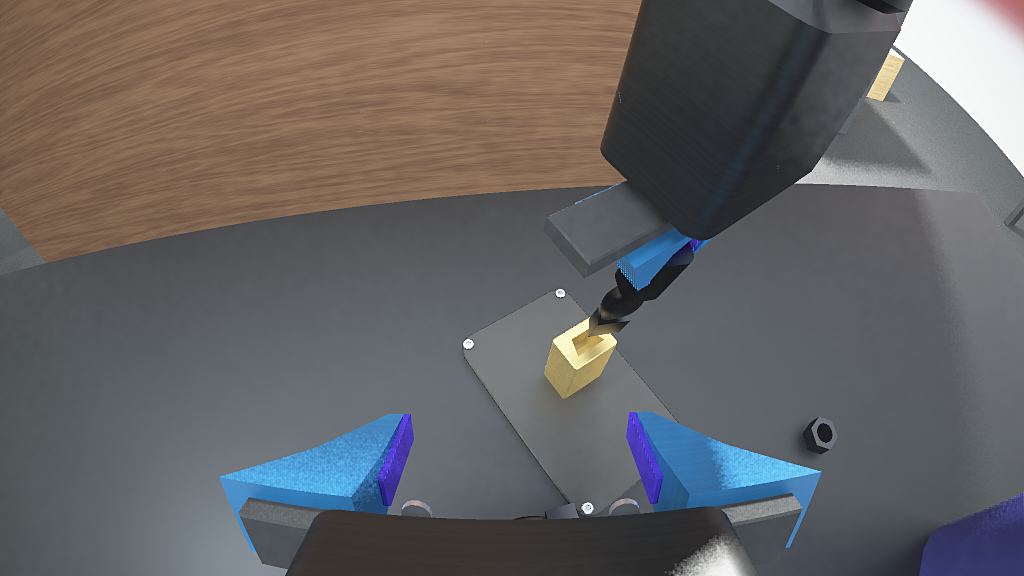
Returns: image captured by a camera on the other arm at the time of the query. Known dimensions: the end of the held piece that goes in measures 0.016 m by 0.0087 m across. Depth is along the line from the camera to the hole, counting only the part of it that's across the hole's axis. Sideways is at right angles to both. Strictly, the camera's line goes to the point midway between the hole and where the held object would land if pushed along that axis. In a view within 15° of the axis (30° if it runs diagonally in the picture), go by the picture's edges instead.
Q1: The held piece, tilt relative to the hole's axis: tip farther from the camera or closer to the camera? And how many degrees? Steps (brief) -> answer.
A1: Tip at [600, 326]
30 mm back along its center line: [625, 298]
If it were straight, that would be at [616, 289]
The difference has a component of 4.1 px closer to the camera
At about 1.92 px/mm, that's 4.1 / 1.92 = 2.1 mm
Its back end leans asin(2.1 / 30) = 4° that way, so its tip points farther from the camera
Final answer: farther, 4°
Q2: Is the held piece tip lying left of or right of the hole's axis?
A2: right
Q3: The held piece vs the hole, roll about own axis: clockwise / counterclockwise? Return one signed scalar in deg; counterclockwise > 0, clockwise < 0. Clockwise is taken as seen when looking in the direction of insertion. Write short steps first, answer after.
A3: Across its tip, its midline runs from [598, 318] to [603, 334]
Matched to the hole, that would run from [595, 319] to [606, 333]
So it's rolled about 21° clockwise
Final answer: -21
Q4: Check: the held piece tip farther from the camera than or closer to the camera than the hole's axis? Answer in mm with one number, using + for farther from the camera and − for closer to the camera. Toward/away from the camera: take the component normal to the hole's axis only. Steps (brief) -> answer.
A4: Tip at [600, 326], hole at [585, 341]
Gap along the axis ≈ 9.7 mm
Pushed straight in, it lands at [596, 336]
Its miss has a component of 8.2 px farther from the camera
Scale that way ≈ 1.78 px/mm
Offset = 8.2 / 1.78 = 4.6 mm
Final answer: 4.6
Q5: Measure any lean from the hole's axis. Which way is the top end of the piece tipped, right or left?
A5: It's tipped right.
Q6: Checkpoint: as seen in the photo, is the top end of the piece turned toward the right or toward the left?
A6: right
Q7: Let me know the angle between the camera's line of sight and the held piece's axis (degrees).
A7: 31°
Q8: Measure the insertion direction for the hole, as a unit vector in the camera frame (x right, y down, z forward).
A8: [-0.05, 0.57, 0.82]
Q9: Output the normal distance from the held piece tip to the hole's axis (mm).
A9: 6.1 mm
